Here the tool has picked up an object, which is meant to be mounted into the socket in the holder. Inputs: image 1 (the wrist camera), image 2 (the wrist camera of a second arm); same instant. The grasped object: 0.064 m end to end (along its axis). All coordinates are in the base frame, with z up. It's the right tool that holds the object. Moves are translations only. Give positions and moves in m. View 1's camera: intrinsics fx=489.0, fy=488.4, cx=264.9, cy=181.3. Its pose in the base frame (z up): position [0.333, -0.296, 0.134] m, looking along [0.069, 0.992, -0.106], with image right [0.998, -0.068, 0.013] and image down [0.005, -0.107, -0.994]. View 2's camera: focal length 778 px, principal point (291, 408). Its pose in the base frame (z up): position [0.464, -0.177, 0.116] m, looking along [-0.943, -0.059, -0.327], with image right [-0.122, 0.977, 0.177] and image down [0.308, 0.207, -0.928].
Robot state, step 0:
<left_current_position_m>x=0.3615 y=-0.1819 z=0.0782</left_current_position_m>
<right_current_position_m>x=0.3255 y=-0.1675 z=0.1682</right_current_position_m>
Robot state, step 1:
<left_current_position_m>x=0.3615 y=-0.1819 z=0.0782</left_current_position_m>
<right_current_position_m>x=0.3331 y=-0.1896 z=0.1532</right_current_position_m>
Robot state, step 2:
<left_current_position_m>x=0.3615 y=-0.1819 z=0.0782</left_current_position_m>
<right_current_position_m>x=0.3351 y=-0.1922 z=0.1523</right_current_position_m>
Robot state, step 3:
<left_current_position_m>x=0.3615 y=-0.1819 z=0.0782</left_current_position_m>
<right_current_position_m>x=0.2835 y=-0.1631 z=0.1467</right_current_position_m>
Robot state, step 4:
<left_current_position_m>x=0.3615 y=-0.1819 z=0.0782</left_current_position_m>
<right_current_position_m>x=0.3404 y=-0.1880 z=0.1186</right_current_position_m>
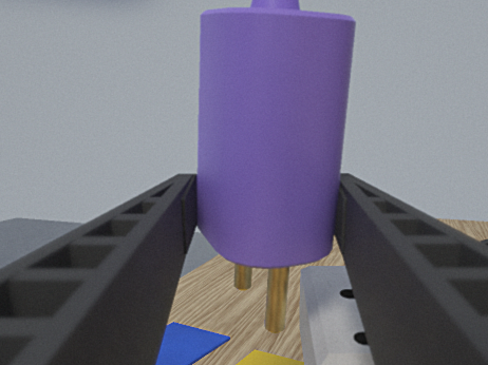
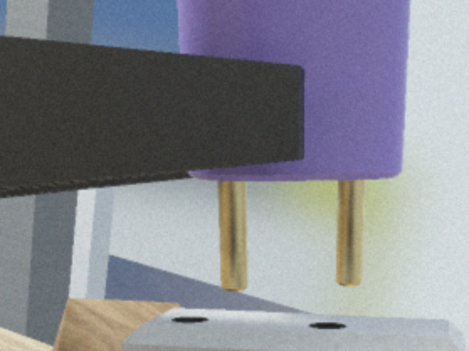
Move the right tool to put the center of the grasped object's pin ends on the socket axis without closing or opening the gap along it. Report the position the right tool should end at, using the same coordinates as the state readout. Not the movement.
x=0.3632 y=-0.1900 z=0.1188

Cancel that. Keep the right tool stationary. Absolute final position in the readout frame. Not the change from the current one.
x=0.3404 y=-0.1880 z=0.1186
